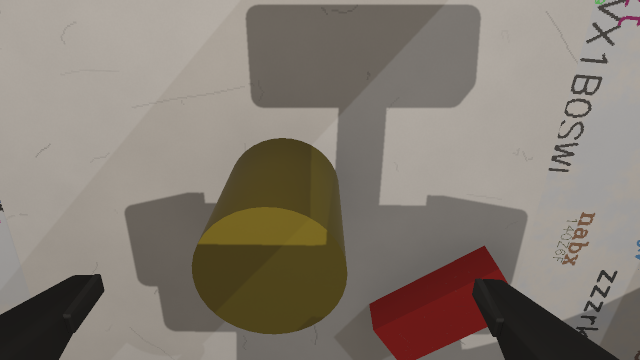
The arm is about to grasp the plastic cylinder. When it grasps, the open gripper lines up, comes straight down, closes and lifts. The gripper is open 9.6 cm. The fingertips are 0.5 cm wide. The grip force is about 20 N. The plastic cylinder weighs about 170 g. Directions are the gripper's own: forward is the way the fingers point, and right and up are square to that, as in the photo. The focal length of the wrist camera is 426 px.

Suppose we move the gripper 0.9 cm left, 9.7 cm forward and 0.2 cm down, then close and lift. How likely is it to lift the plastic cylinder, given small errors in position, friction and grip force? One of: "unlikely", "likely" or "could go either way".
could go either way

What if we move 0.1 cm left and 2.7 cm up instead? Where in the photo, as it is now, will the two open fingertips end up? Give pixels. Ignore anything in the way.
(76, 189) and (487, 194)

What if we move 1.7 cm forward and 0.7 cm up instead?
(126, 225) and (457, 229)

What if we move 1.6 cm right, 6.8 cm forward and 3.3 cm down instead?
(226, 243) and (446, 246)
